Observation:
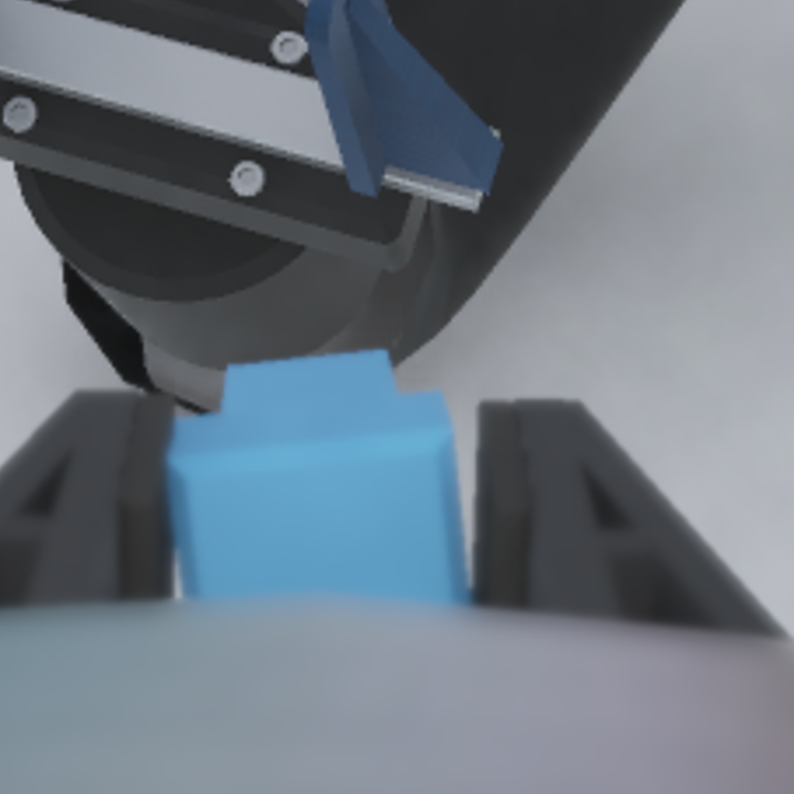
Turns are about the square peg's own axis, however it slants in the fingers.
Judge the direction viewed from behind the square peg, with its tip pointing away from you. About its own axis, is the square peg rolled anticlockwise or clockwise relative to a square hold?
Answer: anticlockwise

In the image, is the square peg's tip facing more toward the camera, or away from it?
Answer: away
